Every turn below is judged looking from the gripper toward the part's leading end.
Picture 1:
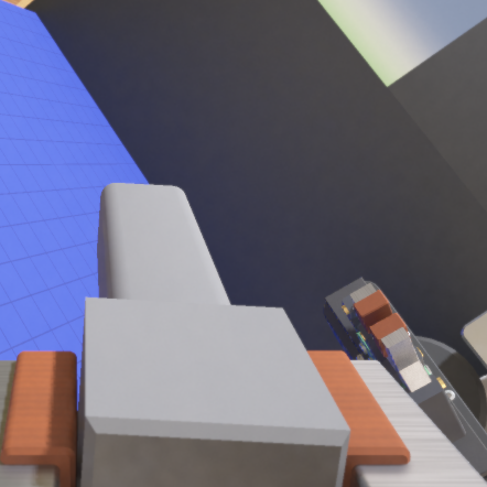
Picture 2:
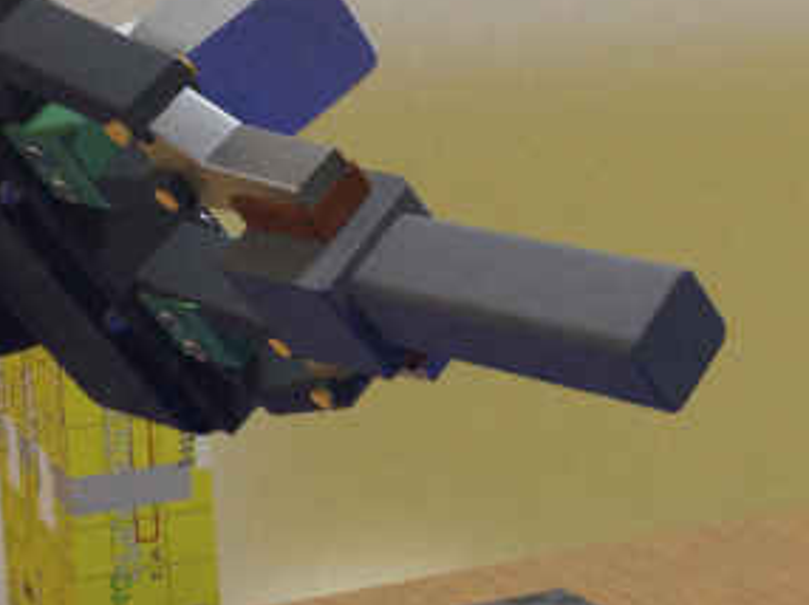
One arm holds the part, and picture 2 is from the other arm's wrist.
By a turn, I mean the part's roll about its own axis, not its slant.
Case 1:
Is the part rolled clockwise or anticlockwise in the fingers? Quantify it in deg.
3° clockwise
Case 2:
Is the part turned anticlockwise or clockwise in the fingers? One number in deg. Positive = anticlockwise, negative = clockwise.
-3
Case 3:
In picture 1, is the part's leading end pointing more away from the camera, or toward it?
away
